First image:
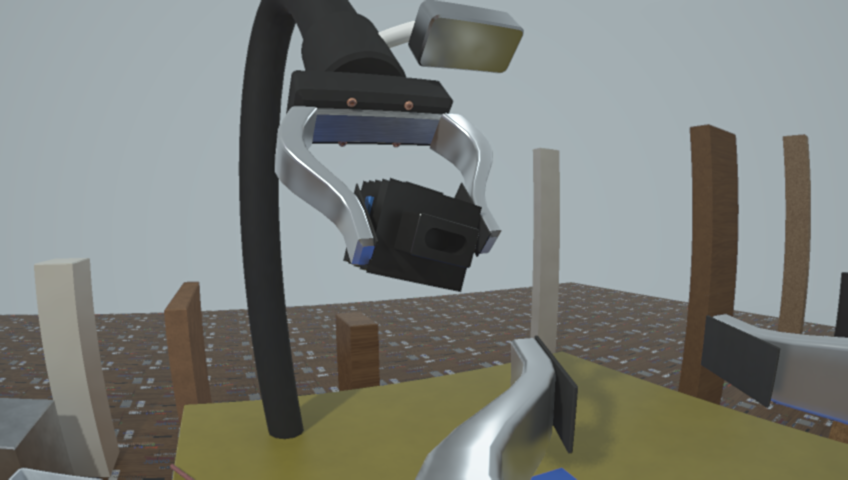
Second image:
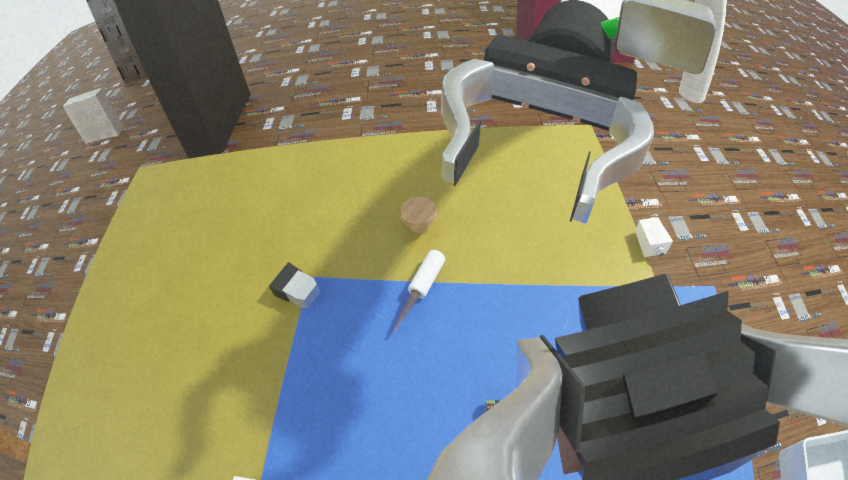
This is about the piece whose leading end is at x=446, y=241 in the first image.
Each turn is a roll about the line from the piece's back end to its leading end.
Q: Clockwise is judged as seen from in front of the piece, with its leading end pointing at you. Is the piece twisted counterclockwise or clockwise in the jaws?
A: clockwise

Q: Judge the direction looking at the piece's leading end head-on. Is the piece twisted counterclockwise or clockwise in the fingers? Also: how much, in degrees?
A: clockwise, 17°

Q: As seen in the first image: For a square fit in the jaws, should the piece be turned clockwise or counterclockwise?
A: counterclockwise

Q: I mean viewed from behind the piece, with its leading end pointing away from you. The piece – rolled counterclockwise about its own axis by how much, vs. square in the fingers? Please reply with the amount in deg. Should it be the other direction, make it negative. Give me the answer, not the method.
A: 17

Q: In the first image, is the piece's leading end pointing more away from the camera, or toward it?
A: toward
